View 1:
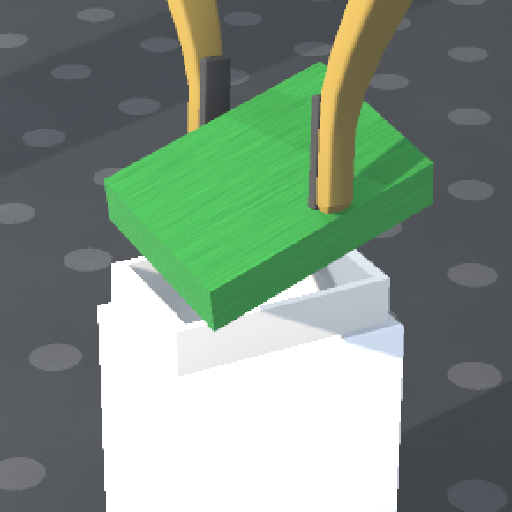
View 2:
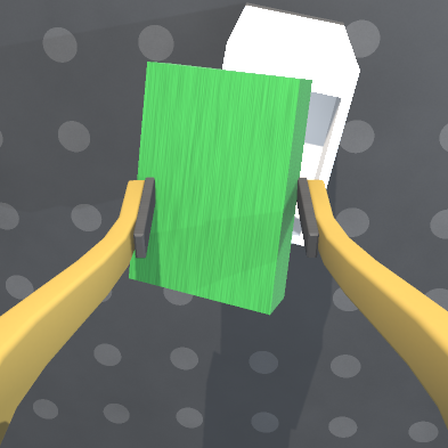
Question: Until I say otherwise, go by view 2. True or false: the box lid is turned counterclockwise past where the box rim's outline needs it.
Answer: True

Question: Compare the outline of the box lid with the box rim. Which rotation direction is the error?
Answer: Counterclockwise

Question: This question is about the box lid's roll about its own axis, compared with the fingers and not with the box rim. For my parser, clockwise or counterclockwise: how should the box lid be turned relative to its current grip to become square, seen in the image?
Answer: counterclockwise

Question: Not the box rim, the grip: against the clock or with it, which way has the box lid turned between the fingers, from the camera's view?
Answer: with

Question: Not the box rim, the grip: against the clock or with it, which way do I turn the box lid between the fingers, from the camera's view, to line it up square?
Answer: against

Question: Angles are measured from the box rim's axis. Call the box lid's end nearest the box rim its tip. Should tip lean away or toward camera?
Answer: toward

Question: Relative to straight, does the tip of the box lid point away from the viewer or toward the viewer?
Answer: away

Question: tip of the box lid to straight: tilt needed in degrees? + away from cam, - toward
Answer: -13.5°

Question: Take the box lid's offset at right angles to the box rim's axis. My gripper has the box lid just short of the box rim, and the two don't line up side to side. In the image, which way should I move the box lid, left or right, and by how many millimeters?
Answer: Right, 12 mm

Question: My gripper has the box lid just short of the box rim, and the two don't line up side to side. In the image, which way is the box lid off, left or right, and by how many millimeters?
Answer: Left, 12 mm

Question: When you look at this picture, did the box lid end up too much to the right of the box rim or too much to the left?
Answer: left

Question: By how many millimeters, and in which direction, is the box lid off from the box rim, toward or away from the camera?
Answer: 1 mm toward the camera

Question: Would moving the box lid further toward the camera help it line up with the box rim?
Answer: No

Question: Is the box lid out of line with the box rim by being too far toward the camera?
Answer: Yes

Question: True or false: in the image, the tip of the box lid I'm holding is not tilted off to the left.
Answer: True

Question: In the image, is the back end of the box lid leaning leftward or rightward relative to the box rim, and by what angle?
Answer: Leftward, 16.9°
